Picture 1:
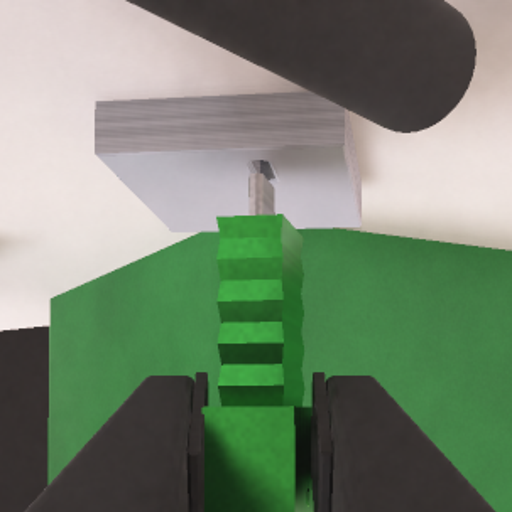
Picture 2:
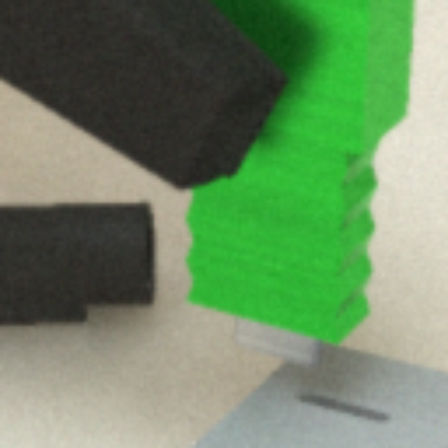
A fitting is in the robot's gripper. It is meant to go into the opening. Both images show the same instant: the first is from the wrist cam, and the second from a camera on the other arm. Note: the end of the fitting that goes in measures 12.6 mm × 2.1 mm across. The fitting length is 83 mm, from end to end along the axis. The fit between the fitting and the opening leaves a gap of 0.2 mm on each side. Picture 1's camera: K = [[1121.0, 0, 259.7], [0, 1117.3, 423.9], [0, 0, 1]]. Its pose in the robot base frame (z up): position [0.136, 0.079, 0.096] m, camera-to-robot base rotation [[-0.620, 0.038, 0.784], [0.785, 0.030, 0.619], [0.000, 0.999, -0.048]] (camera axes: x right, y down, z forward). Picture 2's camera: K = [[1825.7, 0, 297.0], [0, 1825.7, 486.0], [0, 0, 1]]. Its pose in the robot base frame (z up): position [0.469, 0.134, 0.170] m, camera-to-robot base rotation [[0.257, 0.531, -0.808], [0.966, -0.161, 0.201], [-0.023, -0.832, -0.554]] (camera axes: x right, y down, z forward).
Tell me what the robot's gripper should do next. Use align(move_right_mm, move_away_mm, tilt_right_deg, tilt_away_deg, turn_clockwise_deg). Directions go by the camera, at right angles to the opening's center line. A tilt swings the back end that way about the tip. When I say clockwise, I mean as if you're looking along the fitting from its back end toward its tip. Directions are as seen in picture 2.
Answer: align(8.6, -6.2, -3, 2, 2)
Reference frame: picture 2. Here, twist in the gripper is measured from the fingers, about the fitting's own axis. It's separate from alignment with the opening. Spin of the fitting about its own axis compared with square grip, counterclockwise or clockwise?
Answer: Counterclockwise
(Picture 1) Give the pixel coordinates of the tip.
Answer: (262, 181)
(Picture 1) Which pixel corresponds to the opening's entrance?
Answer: (263, 172)
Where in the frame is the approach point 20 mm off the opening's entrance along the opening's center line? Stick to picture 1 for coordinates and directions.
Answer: (263, 297)
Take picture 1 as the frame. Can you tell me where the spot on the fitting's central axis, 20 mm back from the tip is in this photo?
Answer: (263, 314)
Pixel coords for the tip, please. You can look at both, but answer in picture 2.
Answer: (276, 353)
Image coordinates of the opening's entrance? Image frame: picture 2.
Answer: (344, 404)
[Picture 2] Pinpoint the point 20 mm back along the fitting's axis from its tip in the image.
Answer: (280, 215)
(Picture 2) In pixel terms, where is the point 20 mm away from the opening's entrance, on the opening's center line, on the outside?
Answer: (342, 265)
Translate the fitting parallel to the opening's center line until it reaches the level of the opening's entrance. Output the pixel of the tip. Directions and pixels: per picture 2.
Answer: (277, 381)
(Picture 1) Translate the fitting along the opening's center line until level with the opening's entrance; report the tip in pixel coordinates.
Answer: (262, 153)
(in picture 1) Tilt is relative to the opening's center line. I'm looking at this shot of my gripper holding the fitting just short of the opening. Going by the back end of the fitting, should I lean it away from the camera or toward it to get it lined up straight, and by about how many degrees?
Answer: Toward the camera, 3°
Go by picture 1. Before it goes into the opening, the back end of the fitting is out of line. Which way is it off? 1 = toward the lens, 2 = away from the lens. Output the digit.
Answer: 2
